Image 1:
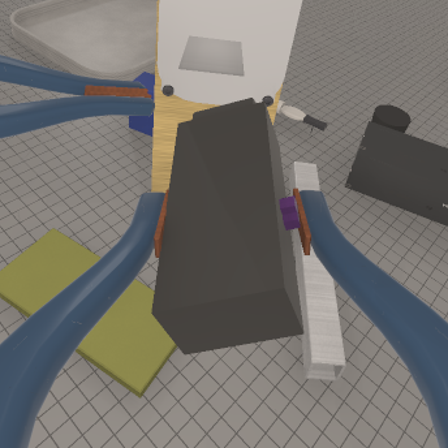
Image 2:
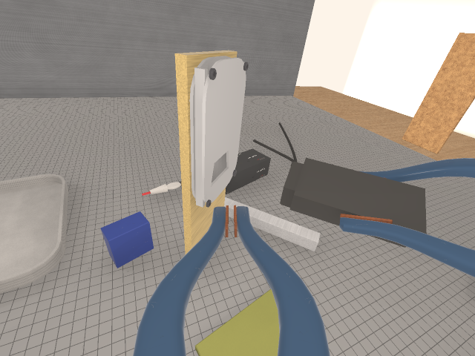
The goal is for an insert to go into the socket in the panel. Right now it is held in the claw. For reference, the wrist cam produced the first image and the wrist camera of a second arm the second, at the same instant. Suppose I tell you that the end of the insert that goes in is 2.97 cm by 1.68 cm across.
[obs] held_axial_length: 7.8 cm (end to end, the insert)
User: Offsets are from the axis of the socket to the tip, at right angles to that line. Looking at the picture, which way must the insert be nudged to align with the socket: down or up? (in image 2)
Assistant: Down
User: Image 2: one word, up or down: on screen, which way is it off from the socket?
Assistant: up
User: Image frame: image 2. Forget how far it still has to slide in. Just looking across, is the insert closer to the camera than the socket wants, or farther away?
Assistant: farther away
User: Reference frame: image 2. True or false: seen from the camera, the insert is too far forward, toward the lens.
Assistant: False
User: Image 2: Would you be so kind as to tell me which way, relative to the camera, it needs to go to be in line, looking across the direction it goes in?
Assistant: Toward the camera
